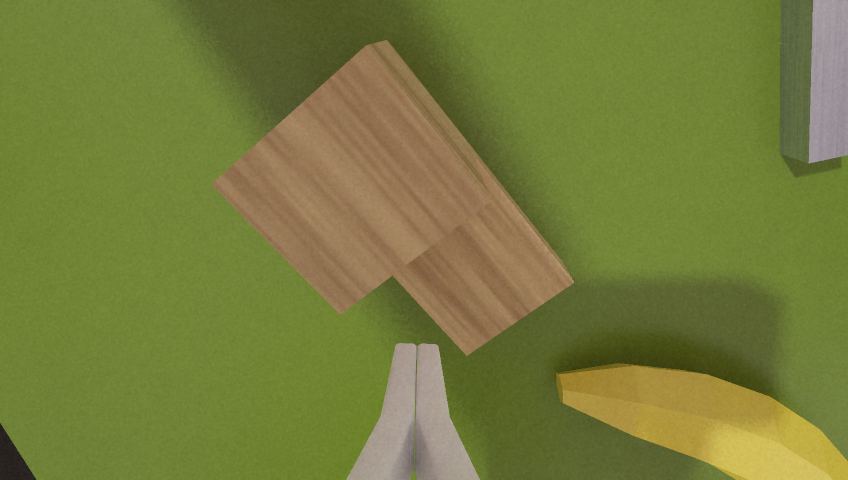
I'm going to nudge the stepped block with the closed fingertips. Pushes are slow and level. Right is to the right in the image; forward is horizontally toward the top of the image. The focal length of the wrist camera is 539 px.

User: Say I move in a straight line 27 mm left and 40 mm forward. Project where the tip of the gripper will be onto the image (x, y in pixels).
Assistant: (294, 222)

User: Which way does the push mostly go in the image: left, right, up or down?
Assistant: up

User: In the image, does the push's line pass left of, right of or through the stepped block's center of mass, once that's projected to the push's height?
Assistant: Left of it

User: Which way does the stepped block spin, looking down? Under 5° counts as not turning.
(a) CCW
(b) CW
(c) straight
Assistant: b

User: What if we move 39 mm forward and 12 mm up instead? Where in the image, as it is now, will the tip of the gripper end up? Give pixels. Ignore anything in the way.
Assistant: (414, 247)

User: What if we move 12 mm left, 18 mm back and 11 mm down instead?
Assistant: (375, 404)

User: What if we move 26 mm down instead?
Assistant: (418, 321)

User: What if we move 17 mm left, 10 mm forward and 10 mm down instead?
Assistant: (349, 321)

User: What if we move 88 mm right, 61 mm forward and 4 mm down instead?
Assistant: (824, 126)

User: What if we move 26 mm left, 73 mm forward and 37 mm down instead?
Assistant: (317, 58)
